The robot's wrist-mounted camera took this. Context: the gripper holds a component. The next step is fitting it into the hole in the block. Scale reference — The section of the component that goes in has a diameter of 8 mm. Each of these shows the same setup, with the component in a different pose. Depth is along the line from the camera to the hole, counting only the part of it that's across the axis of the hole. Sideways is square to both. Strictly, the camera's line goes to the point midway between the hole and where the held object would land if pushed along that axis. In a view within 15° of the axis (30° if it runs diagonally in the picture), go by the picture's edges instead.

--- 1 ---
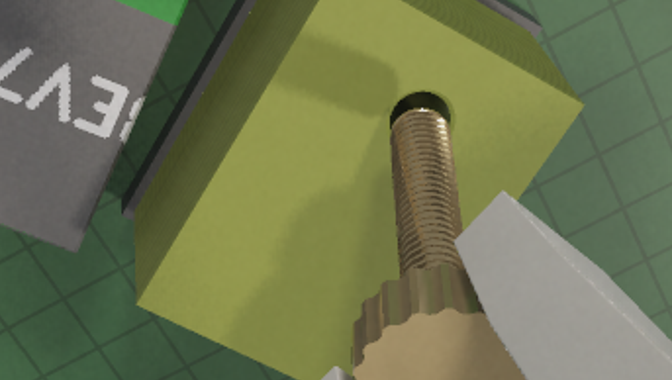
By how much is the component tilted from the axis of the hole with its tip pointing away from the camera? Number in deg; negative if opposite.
-4
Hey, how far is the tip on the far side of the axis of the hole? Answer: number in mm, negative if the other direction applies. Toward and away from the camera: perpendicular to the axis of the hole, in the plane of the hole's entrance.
-2

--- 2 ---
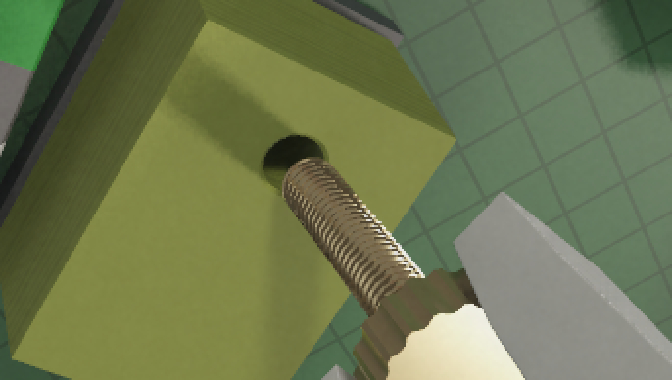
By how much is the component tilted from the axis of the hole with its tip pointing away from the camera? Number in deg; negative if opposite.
+3
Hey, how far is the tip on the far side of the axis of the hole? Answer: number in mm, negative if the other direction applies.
+2
